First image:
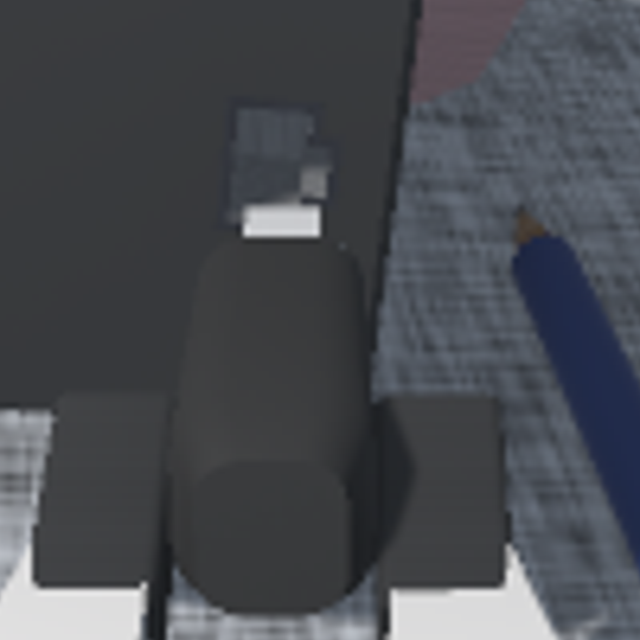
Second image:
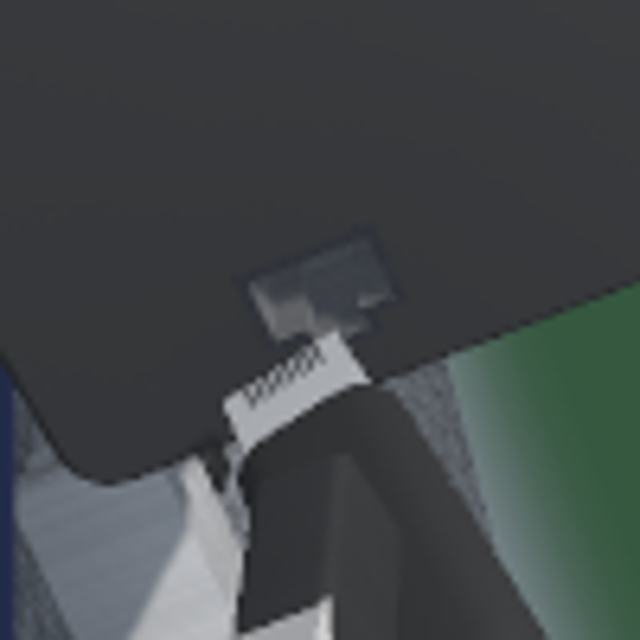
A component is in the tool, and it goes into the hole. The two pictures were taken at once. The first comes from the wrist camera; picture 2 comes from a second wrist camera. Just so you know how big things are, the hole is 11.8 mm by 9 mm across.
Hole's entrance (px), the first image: [268, 167]
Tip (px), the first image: [285, 268]
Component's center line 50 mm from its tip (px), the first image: [273, 496]
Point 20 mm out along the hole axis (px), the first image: [261, 268]
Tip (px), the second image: [297, 392]
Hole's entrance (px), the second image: [320, 289]
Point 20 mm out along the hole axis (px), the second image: [334, 402]
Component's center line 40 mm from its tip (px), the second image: [421, 637]
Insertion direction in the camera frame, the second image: [-0.13, -0.54, 0.83]
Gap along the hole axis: 12.3 mm
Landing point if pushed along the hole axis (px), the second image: [290, 324]
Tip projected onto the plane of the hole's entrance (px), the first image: [288, 207]

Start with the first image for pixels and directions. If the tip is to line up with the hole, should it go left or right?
Left

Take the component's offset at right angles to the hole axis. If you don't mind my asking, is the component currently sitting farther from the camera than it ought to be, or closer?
farther

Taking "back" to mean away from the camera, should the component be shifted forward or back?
forward

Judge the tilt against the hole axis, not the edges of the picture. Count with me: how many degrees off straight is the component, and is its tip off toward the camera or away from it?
11 degrees, away from the camera.

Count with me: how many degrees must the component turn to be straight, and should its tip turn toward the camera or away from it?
11 degrees, toward the camera.
